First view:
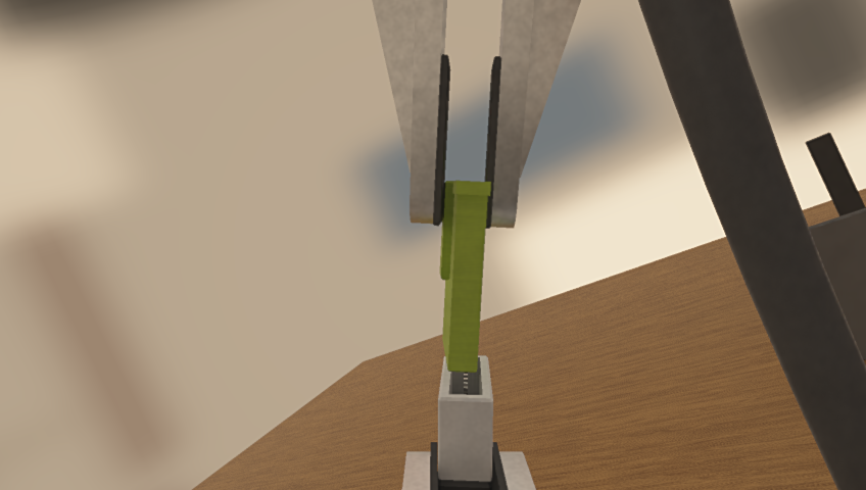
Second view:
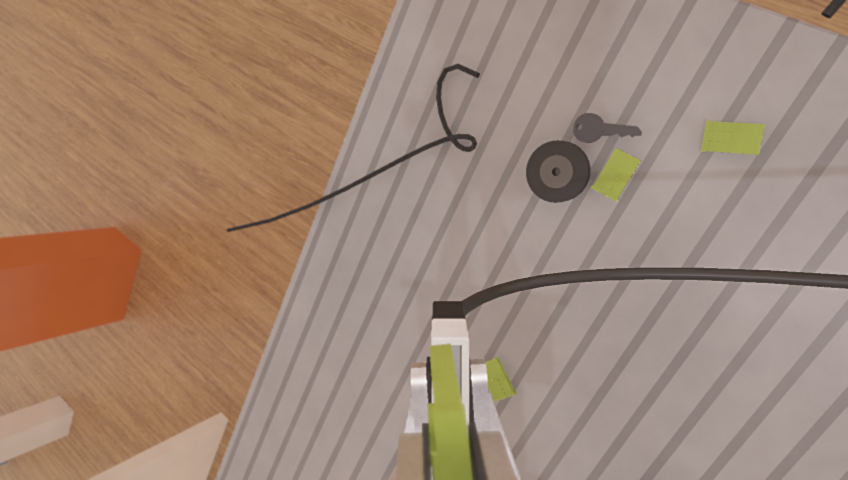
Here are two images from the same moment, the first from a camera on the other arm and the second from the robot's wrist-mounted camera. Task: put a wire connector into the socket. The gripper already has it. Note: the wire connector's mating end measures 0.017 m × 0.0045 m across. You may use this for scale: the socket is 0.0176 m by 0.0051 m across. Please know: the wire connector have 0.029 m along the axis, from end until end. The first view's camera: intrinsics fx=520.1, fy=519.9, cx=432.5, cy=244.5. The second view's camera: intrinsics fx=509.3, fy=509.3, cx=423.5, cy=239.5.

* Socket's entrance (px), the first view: (465, 374)
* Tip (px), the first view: (457, 354)
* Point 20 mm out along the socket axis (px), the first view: (467, 254)
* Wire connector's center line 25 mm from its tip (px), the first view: (466, 206)
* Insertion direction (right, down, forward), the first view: [0.00, 0.99, 0.11]
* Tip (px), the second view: (444, 381)
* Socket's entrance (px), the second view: (450, 383)
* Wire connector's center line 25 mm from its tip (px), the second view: (452, 450)
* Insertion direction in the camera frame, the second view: [0.03, -0.18, 0.98]
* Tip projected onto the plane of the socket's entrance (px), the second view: (444, 375)
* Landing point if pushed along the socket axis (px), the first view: (457, 370)
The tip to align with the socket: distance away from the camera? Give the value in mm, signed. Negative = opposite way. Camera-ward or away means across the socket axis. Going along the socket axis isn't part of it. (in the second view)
1.8
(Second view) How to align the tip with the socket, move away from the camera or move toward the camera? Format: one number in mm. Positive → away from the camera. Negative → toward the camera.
1.8
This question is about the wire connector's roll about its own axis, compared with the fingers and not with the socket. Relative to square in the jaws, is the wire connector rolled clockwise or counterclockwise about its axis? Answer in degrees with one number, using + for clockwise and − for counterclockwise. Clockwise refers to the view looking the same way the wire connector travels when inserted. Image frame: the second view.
-5
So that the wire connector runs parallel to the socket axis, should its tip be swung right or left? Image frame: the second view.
Right
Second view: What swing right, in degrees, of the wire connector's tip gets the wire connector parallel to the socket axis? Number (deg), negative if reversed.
3
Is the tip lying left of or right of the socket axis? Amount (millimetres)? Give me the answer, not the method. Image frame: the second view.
Left, 1.3 mm
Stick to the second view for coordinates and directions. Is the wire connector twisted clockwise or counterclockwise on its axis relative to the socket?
Counterclockwise
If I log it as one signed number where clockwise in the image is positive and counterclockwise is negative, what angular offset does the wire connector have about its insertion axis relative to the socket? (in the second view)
-5°
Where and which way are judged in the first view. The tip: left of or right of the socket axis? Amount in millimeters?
Left, 1.4 mm
